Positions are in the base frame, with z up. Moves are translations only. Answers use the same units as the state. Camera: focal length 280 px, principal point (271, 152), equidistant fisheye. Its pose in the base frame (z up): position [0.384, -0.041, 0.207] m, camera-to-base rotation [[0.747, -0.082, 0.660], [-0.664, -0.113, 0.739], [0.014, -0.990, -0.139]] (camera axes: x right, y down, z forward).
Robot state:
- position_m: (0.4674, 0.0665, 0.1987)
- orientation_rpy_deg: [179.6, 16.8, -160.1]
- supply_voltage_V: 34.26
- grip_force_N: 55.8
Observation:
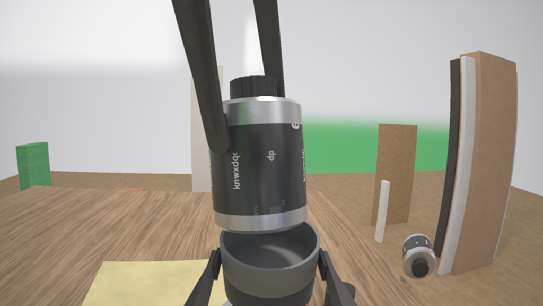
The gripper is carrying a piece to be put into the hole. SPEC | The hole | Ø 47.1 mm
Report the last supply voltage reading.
34.26 V
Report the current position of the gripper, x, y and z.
(0.4674, 0.0665, 0.1987)
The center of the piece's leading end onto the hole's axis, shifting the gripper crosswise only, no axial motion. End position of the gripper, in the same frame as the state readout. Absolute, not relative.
(0.4694, 0.0619, 0.1982)
